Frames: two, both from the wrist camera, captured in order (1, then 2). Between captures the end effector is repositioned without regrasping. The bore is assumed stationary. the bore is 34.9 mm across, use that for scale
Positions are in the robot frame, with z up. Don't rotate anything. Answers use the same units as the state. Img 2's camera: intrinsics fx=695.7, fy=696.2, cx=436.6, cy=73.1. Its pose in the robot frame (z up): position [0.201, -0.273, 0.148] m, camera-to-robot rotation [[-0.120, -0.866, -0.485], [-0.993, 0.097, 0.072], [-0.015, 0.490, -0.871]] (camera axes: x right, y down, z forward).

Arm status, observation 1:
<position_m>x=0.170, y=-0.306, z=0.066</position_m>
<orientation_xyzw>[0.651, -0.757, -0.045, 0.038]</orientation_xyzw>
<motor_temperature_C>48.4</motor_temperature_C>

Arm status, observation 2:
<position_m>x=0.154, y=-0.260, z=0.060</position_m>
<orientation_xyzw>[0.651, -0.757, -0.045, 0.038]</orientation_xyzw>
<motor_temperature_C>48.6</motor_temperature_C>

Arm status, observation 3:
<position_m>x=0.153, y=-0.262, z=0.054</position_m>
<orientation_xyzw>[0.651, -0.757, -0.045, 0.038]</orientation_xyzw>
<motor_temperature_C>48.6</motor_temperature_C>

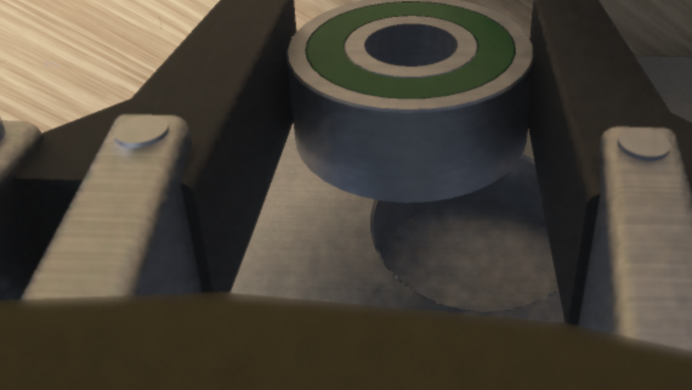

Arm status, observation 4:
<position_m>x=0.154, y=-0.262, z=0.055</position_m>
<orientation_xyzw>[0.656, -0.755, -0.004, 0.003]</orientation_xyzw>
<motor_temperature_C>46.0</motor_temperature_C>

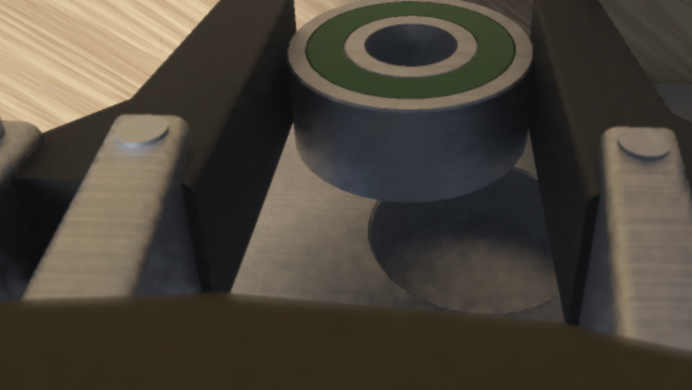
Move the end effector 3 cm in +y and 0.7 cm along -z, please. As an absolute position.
x=0.154, y=-0.232, z=0.048
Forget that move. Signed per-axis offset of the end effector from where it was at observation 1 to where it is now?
x=-0.016, y=0.044, z=-0.011
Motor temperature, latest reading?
46.0 C
